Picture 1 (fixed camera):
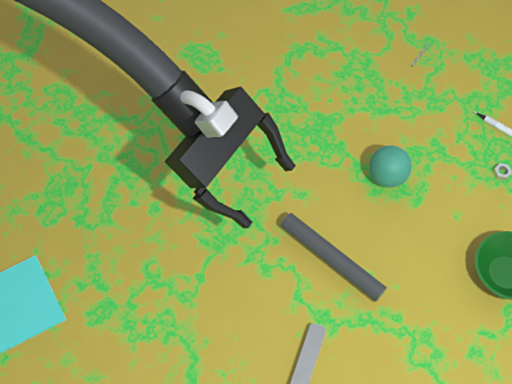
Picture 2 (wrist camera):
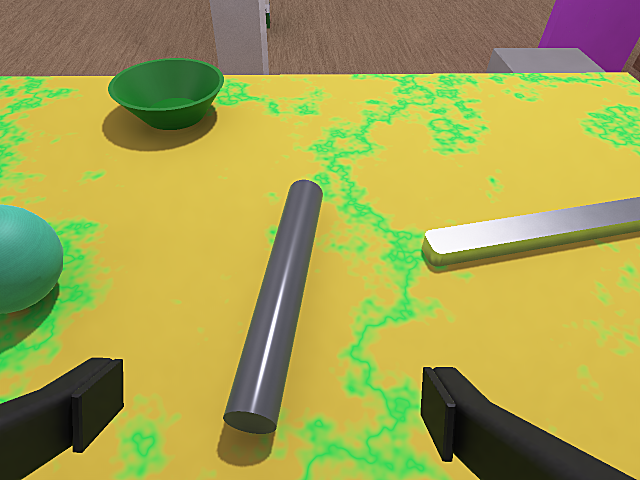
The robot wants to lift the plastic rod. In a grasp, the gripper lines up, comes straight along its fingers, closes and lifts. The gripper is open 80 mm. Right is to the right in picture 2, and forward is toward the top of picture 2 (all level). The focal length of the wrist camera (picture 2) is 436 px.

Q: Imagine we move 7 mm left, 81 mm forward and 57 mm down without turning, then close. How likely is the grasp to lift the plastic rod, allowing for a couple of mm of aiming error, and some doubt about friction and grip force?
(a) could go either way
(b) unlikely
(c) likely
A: b

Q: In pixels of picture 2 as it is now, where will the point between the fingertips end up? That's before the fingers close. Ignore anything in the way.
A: (276, 281)

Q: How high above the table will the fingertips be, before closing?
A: 24 mm
